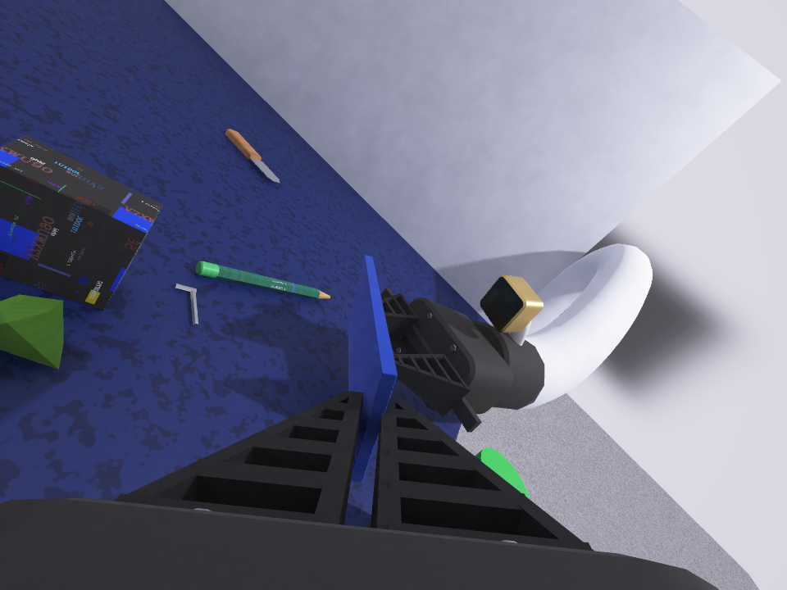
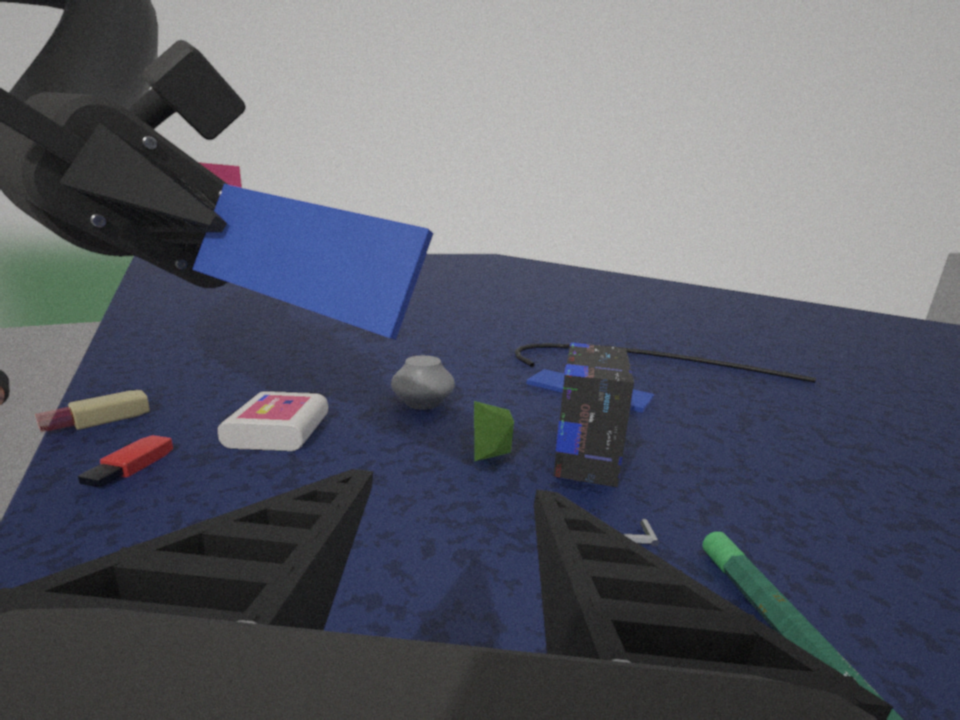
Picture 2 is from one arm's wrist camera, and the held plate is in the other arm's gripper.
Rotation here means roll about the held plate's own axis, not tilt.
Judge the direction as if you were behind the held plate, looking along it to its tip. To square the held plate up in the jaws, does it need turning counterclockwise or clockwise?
counterclockwise
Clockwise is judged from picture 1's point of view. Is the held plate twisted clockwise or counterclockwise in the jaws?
clockwise
